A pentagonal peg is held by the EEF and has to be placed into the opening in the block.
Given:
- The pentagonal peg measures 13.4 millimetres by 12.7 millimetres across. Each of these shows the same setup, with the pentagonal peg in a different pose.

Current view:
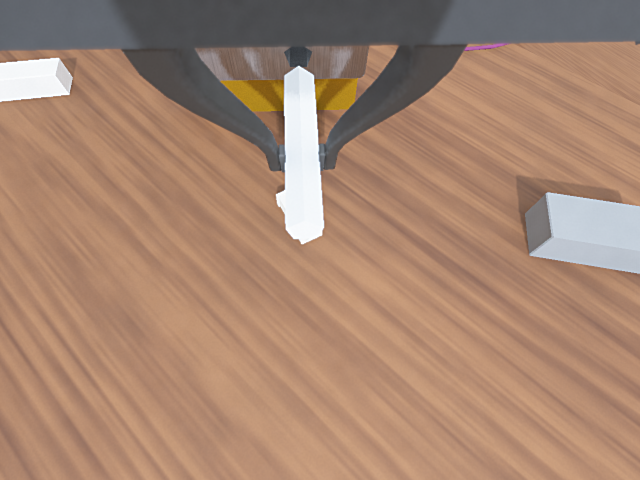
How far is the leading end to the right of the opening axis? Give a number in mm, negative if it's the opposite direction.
0.0
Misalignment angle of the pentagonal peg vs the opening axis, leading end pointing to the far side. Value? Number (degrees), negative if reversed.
0
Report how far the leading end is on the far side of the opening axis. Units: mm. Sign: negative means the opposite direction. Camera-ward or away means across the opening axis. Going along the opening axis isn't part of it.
0.0
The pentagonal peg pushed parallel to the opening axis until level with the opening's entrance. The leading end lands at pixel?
[298, 56]

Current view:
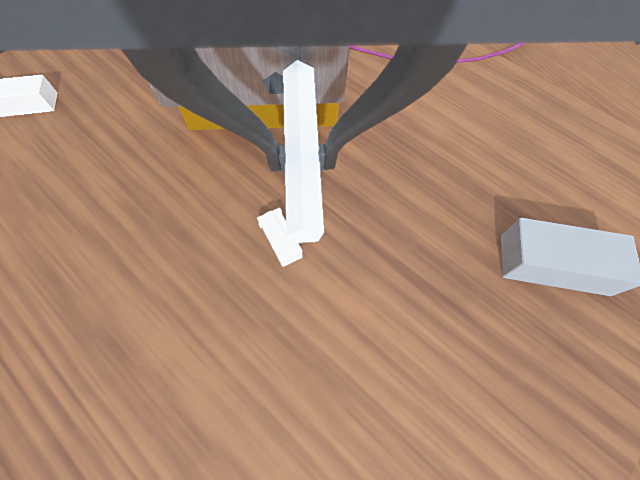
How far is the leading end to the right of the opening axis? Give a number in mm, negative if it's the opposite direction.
+10.5
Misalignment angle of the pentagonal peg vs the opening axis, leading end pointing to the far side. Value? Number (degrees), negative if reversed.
-3
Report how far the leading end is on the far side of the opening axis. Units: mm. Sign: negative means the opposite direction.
-12.3
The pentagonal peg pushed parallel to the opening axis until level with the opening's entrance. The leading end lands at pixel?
[298, 62]

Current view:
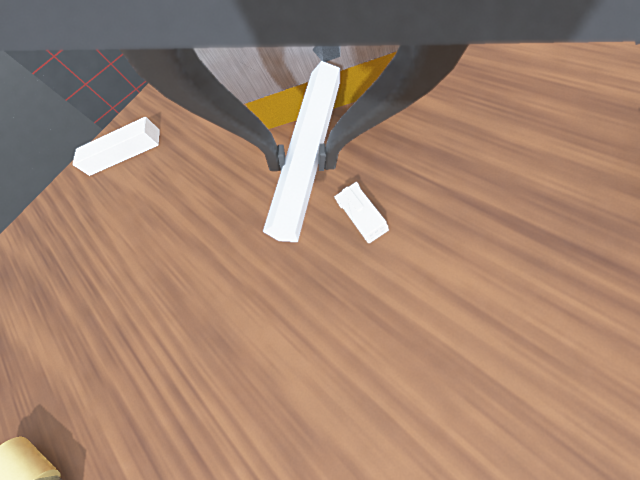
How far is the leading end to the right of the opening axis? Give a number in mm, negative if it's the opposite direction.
-1.5
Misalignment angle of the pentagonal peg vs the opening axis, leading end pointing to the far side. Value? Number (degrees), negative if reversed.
-4
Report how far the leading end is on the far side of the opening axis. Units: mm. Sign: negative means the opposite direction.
+3.2
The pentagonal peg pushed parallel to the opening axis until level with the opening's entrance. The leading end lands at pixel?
[325, 55]

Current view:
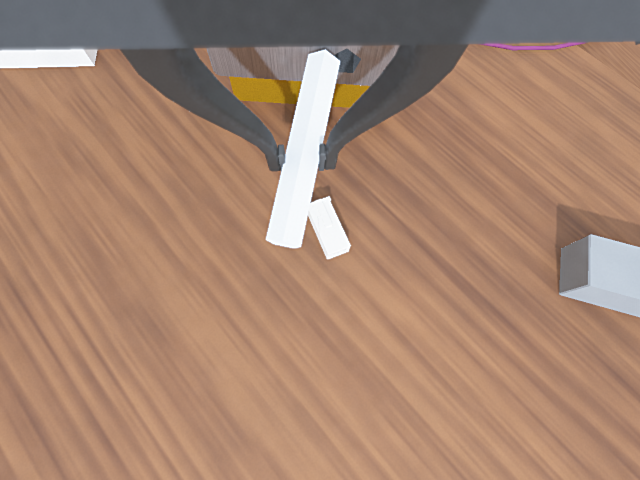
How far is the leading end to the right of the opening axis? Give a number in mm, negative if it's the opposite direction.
-9.2
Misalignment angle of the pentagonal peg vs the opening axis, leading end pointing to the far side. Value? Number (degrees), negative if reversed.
-10
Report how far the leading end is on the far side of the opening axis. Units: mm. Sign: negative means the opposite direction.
-5.2
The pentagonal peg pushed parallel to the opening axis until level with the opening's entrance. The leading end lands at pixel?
[324, 51]

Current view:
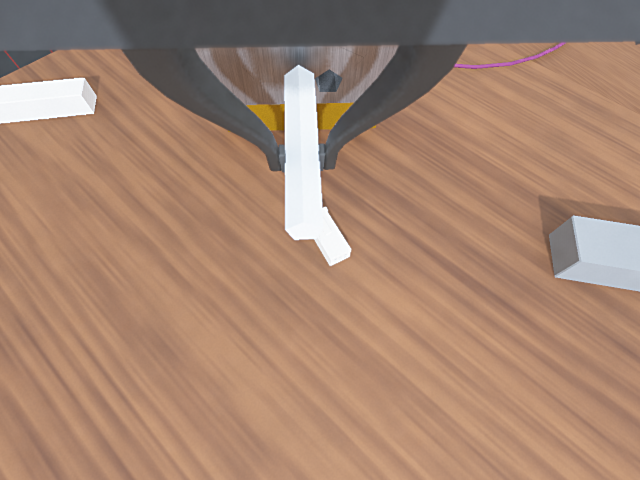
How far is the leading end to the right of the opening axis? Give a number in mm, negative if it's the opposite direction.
-13.6
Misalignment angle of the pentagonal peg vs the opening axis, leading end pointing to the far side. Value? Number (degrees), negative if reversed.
-1
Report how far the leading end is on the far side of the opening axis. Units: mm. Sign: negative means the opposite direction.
-8.5
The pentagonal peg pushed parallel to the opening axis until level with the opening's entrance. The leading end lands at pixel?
[299, 68]

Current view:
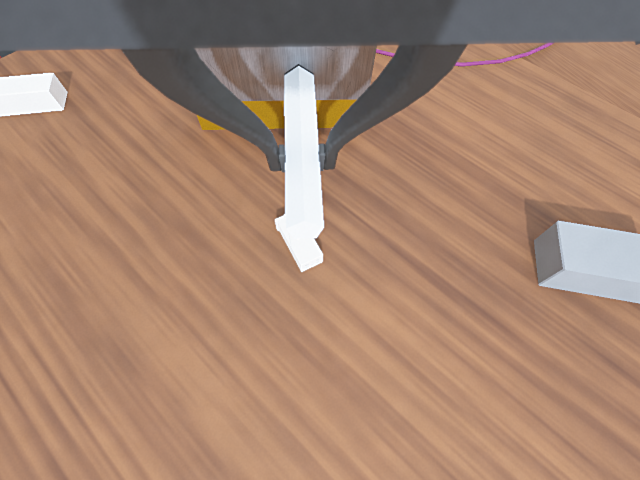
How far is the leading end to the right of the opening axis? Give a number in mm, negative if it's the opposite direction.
+0.1
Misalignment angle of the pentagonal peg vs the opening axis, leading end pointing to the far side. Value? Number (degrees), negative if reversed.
0
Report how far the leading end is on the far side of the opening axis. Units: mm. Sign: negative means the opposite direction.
0.0
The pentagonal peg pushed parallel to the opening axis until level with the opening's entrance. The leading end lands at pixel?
[299, 77]

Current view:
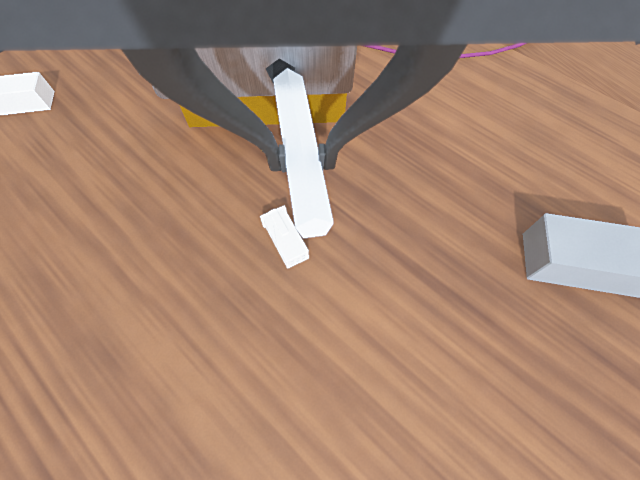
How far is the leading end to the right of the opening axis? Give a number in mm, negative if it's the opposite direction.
+3.3
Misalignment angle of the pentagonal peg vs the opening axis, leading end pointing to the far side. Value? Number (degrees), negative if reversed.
+2
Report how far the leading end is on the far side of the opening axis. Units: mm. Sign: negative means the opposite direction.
+3.0
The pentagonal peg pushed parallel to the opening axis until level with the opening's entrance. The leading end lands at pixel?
[288, 78]

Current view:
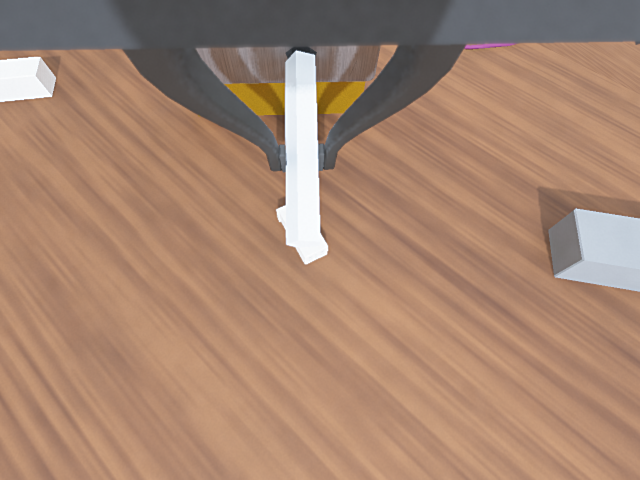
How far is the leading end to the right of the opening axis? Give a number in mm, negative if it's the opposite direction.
+0.1
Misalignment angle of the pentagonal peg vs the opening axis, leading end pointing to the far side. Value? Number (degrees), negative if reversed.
-14
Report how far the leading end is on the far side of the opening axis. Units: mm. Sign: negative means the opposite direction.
0.0
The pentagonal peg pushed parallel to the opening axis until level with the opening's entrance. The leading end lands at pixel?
[301, 57]
